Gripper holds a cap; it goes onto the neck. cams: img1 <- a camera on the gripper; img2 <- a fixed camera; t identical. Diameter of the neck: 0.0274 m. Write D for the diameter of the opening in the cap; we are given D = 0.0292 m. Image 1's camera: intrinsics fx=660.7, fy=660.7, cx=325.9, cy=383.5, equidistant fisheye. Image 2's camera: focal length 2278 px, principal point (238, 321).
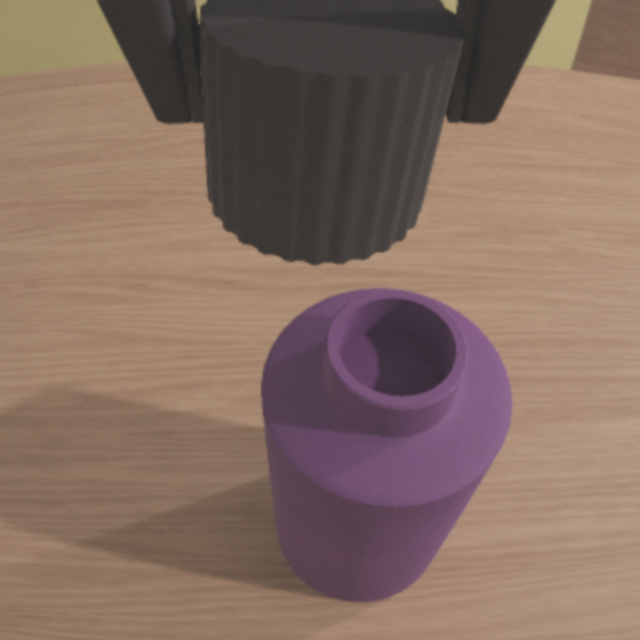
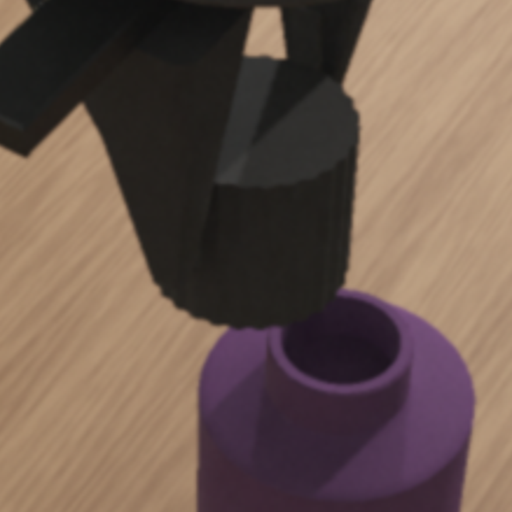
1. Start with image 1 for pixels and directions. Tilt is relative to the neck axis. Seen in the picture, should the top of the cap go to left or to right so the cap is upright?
left
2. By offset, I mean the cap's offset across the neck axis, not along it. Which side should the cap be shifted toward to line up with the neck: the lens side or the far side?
the lens side
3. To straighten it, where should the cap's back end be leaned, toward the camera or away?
It should be leaned toward the camera.
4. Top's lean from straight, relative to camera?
2° away from the camera.
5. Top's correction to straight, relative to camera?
2° toward the camera.
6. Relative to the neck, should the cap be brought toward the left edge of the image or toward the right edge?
It should be brought toward the right edge.
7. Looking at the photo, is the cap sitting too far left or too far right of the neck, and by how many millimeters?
Too far left, 17.1 mm
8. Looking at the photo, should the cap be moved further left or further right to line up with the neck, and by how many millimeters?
Further right, 17.1 mm
